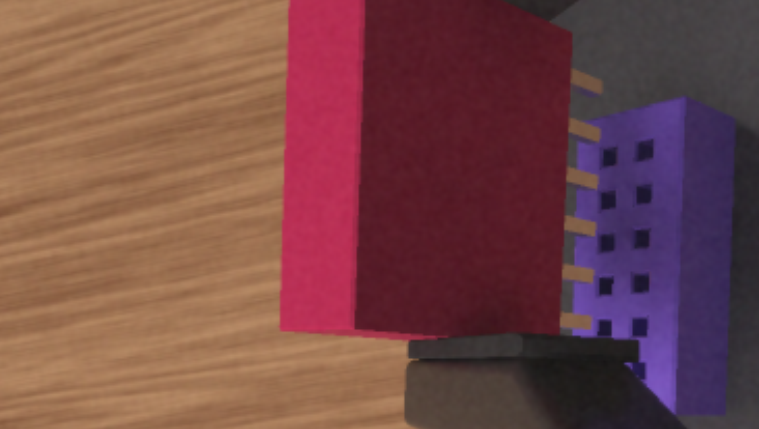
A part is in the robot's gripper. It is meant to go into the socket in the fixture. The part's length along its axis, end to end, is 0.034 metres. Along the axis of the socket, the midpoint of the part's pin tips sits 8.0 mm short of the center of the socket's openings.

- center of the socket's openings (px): (622, 262)
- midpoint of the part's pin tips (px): (573, 209)
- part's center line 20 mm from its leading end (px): (440, 176)
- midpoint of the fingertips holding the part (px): (464, 190)
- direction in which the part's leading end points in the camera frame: [0.72, 0.00, 0.70]
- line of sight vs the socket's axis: 37°
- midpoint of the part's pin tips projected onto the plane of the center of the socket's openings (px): (616, 220)
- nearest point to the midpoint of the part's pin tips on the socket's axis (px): (579, 253)
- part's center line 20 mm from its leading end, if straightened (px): (440, 176)

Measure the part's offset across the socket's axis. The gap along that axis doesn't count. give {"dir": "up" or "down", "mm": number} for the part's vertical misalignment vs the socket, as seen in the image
{"dir": "up", "mm": 4.5}

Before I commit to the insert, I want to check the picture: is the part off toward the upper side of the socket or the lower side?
It's off toward the upper side in the picture.

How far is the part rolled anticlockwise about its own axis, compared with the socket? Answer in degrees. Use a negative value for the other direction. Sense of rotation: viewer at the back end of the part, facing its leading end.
-1

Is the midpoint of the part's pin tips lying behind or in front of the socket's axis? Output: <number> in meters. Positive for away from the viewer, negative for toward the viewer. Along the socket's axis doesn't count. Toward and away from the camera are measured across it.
0.0023

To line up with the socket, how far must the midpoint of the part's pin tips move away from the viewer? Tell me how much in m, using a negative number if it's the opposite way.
-0.0023

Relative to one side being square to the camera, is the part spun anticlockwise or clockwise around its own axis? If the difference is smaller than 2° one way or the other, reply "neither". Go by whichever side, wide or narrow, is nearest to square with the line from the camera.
anticlockwise
